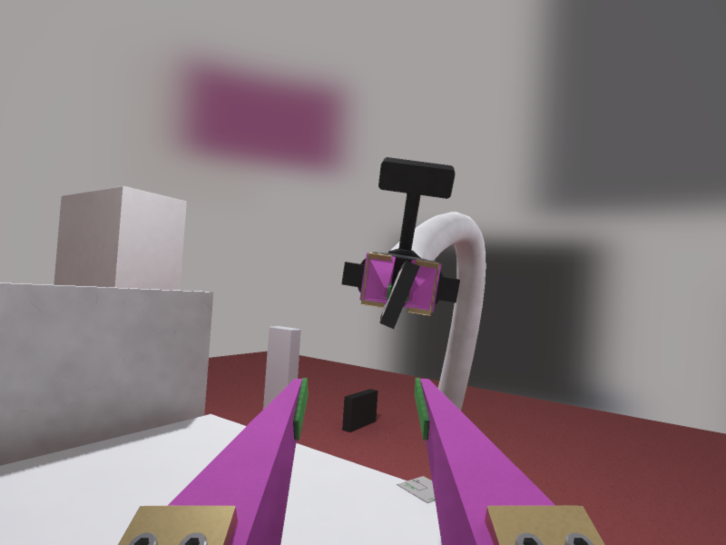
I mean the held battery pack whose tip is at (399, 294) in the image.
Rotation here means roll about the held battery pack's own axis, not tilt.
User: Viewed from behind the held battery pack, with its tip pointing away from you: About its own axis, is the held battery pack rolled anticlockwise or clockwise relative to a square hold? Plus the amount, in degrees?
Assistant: Anticlockwise, 13.6°
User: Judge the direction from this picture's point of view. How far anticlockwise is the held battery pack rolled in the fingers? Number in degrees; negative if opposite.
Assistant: -13.6
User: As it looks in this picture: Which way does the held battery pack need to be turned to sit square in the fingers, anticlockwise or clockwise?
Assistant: Anticlockwise
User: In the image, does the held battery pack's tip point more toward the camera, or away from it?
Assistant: Toward
